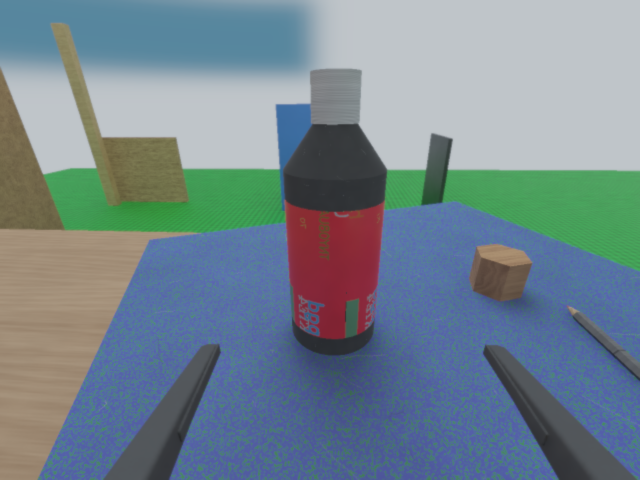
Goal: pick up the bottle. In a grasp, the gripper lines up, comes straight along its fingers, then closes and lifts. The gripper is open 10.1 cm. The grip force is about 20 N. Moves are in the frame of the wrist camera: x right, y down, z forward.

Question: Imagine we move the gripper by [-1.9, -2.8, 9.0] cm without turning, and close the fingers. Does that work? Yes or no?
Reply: Yes

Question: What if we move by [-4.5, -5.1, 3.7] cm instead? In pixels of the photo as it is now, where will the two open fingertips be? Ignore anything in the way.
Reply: [156, 220] and [354, 220]

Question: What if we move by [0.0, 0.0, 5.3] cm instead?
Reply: [252, 312] and [430, 313]
